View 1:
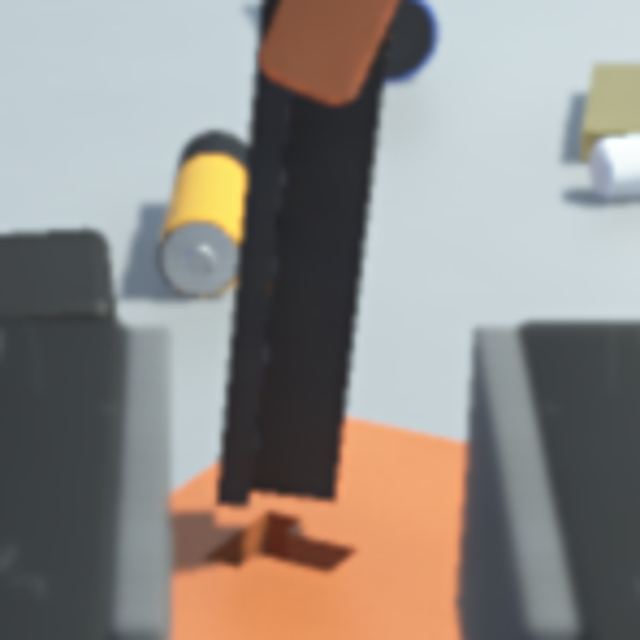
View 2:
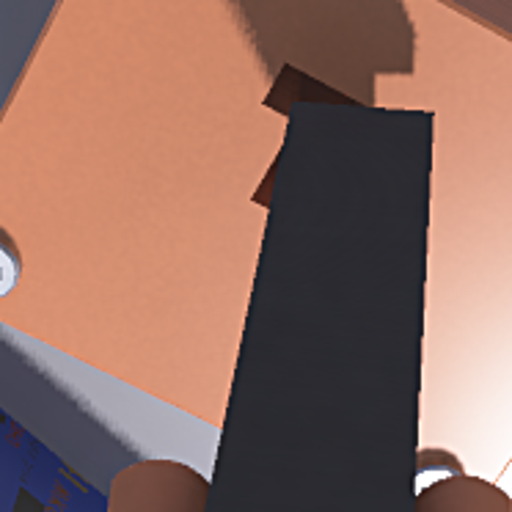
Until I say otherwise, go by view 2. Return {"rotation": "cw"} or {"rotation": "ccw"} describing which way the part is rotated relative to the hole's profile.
{"rotation": "ccw"}

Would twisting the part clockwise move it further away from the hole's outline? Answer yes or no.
No

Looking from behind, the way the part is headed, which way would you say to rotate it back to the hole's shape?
Clockwise.

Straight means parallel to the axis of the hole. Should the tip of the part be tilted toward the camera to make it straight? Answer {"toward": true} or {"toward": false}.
{"toward": false}

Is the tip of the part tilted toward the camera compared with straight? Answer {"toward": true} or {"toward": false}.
{"toward": true}

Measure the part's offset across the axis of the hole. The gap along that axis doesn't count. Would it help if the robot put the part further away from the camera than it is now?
Yes

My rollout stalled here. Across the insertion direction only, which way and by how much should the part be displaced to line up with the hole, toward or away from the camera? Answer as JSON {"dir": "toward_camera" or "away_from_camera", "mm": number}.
{"dir": "away_from_camera", "mm": 1.3}

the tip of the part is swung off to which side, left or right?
right

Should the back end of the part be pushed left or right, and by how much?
Right, 3°

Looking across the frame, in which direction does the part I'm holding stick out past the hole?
To the right.

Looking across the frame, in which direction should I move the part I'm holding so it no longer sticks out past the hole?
To the left.

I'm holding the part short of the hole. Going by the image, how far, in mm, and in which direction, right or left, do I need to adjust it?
4.2 mm, left
